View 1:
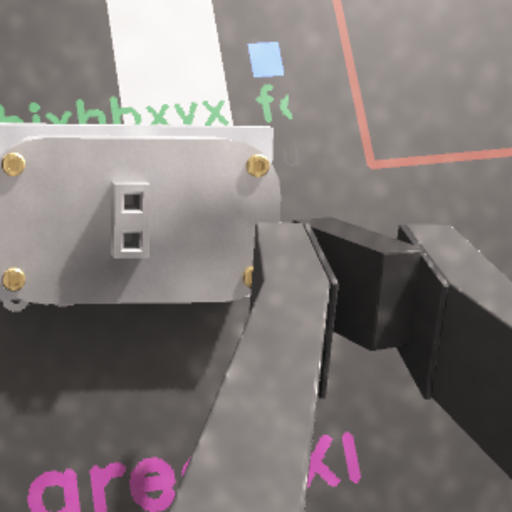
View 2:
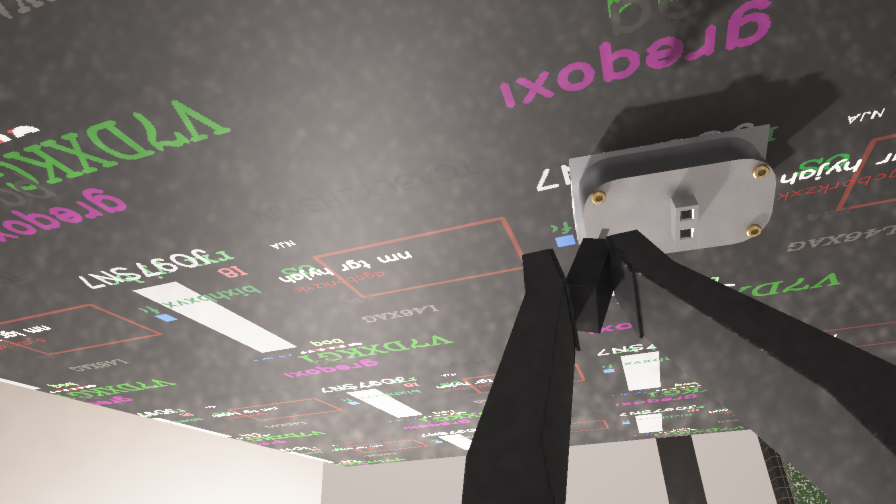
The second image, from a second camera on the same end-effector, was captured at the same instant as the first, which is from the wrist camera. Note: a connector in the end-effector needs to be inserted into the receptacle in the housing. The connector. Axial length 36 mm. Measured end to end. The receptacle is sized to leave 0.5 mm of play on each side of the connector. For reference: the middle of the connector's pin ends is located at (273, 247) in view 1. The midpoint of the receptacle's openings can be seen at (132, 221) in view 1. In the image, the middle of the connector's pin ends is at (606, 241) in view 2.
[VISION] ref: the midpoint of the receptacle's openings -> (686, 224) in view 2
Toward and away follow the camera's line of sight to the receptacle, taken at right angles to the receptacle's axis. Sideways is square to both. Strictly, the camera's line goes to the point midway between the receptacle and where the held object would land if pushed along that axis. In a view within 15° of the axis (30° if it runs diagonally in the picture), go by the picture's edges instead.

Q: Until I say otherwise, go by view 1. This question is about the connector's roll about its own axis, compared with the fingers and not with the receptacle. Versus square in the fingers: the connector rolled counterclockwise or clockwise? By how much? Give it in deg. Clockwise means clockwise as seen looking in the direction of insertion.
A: clockwise, 2 deg
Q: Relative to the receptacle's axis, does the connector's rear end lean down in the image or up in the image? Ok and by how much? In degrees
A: down, 6 deg
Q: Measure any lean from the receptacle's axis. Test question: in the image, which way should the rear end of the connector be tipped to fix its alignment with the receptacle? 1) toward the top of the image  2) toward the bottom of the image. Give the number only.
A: 1
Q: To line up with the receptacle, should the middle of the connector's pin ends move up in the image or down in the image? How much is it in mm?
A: up, 4.5 mm
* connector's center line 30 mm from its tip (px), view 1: (374, 290)
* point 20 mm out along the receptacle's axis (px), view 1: (146, 235)
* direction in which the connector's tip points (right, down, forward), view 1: [-0.44, -0.24, 0.87]
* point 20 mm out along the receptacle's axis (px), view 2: (704, 262)
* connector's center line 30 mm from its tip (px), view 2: (586, 296)
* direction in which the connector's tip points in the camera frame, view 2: [0.40, -0.55, 0.73]
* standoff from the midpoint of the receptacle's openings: 8.3 mm
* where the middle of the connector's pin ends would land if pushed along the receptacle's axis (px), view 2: (602, 227)
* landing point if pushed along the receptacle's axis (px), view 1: (262, 241)
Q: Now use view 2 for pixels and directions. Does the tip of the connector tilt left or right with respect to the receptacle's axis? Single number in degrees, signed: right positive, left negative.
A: 17
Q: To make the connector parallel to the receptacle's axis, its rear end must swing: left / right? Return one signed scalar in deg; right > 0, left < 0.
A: 17
